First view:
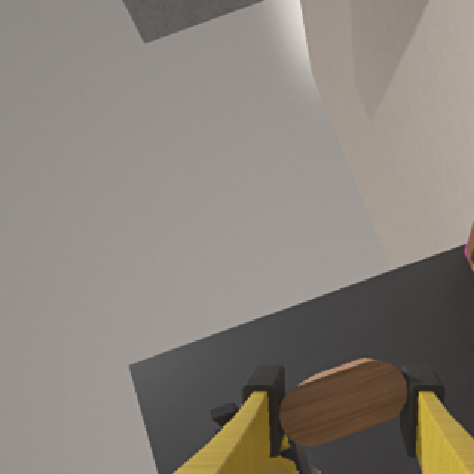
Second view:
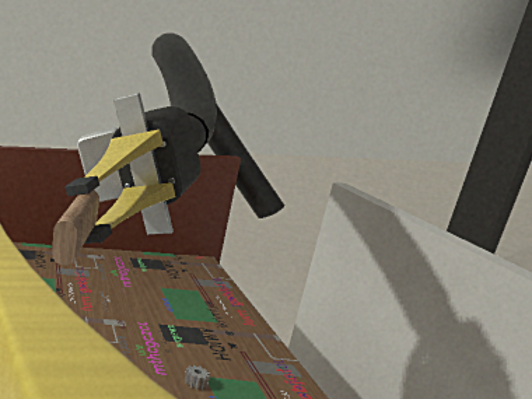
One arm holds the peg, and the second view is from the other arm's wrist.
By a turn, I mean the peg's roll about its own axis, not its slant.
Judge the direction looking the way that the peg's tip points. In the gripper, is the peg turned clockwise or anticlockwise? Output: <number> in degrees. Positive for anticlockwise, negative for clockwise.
+20

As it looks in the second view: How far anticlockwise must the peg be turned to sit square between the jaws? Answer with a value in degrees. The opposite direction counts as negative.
+20
